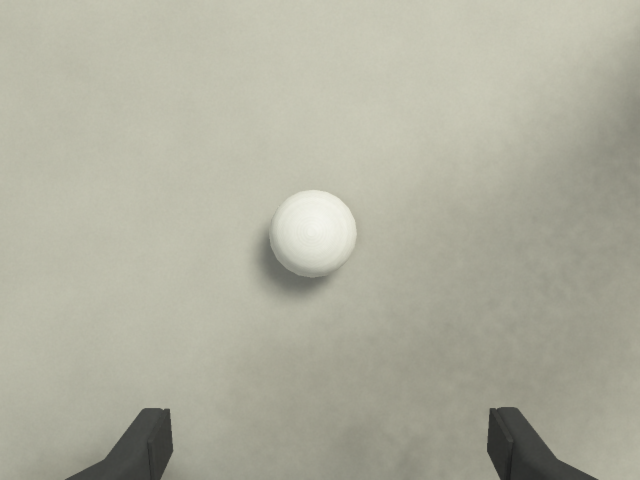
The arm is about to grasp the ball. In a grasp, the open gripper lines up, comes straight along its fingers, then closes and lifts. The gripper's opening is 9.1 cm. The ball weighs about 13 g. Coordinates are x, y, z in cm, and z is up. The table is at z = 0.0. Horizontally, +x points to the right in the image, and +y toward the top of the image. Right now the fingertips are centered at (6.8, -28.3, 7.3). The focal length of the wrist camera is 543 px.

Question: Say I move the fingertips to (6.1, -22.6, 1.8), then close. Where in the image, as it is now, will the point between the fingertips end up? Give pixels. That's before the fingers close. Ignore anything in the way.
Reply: (311, 237)

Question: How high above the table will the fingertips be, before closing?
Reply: 1.8 cm

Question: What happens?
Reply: It's held firmly, and lifts cleanly.

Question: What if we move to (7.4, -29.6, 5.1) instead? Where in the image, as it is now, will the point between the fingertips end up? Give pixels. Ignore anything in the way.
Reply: (347, 445)

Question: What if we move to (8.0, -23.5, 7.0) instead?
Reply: (368, 262)

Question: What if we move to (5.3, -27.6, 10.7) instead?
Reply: (262, 443)

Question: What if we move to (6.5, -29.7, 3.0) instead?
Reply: (321, 428)

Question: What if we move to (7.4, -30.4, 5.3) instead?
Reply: (345, 473)
